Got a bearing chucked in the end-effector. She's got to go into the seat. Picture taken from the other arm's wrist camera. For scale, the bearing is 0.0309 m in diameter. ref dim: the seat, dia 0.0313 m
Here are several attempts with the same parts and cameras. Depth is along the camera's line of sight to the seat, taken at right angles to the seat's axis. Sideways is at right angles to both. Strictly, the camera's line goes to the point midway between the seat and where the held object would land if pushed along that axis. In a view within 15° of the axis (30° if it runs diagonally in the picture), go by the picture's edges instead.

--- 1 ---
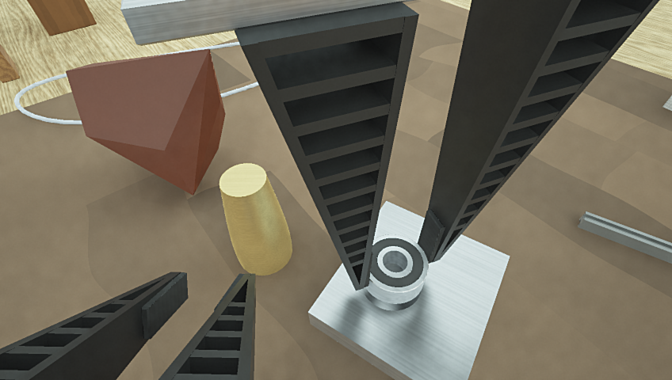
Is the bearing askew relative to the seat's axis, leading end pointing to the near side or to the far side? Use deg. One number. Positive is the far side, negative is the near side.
0
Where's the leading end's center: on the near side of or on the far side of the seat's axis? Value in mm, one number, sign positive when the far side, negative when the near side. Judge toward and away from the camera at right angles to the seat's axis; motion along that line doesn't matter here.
0.0
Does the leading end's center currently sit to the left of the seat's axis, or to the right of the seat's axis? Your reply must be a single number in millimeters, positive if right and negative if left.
0.0
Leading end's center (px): (392, 273)
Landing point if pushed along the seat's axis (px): (390, 280)

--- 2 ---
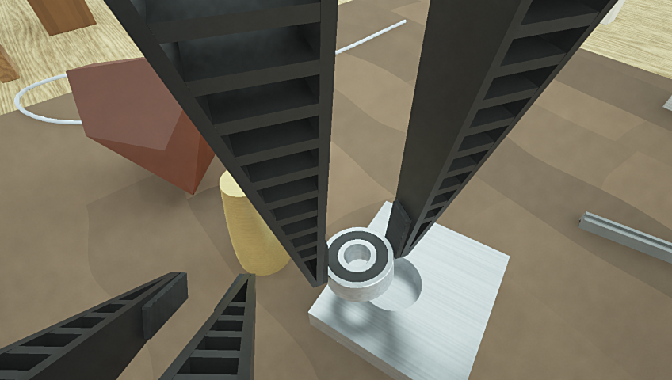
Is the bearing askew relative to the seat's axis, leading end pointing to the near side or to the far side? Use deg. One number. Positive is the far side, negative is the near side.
-3
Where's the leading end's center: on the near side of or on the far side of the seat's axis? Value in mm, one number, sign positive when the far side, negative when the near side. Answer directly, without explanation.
-9.4
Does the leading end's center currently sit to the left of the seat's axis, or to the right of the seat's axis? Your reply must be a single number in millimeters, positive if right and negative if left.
-15.6
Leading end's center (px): (359, 270)
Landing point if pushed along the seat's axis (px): (357, 291)

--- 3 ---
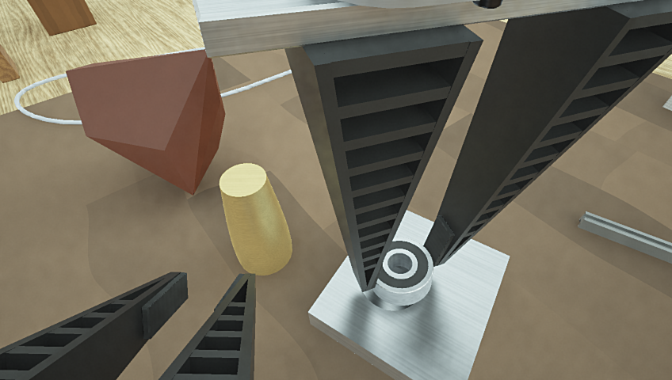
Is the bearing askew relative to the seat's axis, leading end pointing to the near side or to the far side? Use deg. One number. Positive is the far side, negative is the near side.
-1
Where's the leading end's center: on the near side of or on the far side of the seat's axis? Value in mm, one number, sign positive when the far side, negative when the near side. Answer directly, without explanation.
+1.4
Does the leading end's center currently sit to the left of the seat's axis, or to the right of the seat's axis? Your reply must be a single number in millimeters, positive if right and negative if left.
+3.8
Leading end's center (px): (399, 276)
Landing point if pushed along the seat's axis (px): (398, 280)

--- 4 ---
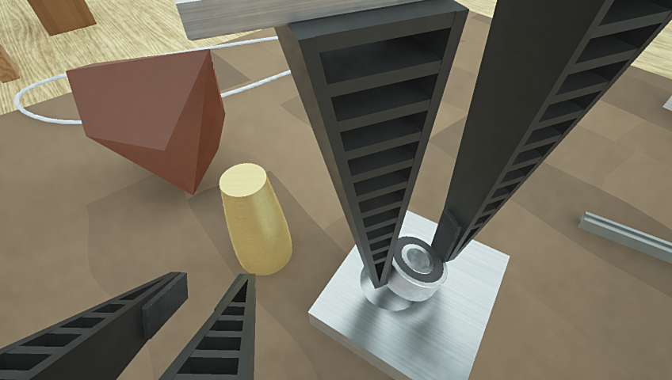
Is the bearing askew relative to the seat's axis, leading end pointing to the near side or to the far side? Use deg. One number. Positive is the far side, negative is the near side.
-13
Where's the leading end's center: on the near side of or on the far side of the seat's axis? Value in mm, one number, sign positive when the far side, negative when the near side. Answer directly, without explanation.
+2.4
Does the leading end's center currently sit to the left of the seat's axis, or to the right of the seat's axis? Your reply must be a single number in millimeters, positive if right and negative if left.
+6.5
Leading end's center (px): (406, 272)
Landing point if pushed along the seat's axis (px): (404, 280)

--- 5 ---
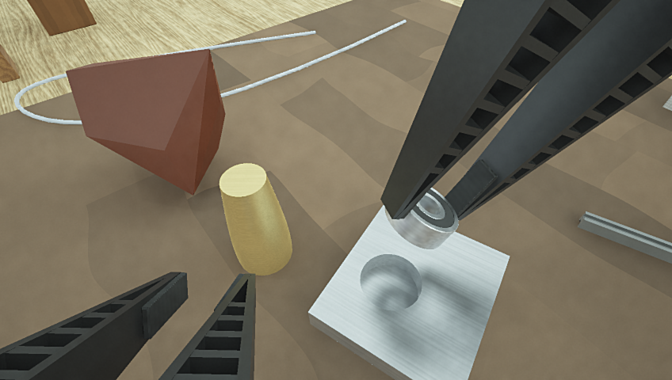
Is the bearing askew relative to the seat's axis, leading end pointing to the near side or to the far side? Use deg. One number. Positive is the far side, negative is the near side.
-16
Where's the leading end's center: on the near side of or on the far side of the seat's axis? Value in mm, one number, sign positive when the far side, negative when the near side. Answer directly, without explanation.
+14.0
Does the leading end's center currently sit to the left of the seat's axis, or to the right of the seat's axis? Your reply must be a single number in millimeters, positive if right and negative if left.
+4.0
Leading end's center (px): (413, 221)
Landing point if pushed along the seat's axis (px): (404, 259)

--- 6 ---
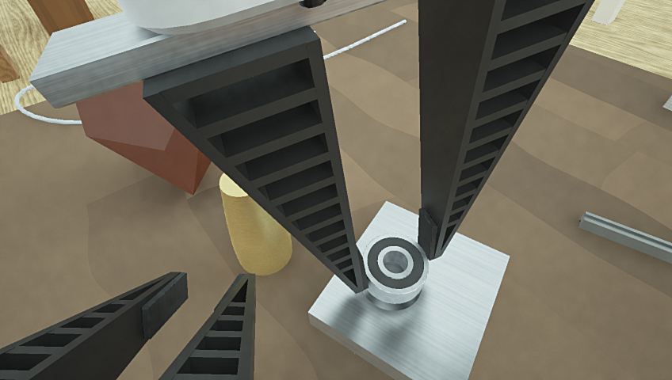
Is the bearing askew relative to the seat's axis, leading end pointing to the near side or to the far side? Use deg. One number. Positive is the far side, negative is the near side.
+3
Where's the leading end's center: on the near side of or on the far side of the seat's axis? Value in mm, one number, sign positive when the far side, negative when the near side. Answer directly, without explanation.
+0.1
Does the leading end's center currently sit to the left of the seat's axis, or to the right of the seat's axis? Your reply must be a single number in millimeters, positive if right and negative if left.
-0.2
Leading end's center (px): (392, 272)
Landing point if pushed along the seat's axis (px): (390, 280)

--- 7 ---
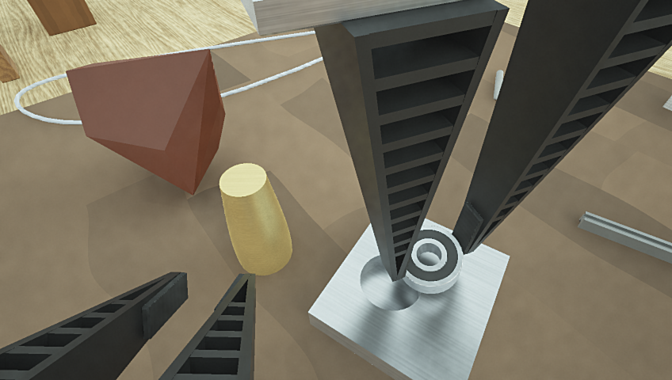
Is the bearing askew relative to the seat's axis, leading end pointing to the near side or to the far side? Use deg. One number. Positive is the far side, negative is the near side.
+13
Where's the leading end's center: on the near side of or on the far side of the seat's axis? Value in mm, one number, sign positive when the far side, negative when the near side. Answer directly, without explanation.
+12.8
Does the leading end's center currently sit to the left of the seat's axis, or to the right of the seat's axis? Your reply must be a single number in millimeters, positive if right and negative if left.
+15.2
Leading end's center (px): (428, 263)
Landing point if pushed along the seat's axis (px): (426, 269)
